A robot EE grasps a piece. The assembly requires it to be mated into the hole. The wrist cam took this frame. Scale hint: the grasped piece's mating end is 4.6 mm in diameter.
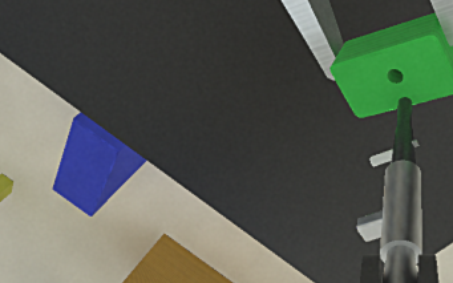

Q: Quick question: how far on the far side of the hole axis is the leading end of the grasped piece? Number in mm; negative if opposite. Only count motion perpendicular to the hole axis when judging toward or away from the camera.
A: 7.6

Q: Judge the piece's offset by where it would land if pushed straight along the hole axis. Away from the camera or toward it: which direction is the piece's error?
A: Away from the camera.

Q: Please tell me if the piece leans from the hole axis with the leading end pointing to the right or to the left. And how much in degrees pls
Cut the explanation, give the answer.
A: left, 11.0°

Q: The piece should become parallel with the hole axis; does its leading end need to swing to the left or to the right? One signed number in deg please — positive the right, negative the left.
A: 11.0

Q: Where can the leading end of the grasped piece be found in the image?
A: [404, 102]

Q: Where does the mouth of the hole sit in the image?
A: [395, 76]

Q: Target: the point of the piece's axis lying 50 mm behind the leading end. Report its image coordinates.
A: [401, 224]

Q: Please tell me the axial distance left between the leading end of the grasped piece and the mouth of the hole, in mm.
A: 0.6 mm

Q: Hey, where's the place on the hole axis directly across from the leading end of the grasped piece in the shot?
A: [394, 77]

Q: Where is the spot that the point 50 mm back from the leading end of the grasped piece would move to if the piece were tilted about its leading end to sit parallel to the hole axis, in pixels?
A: [360, 220]

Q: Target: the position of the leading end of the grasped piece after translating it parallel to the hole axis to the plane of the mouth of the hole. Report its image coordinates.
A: [405, 101]
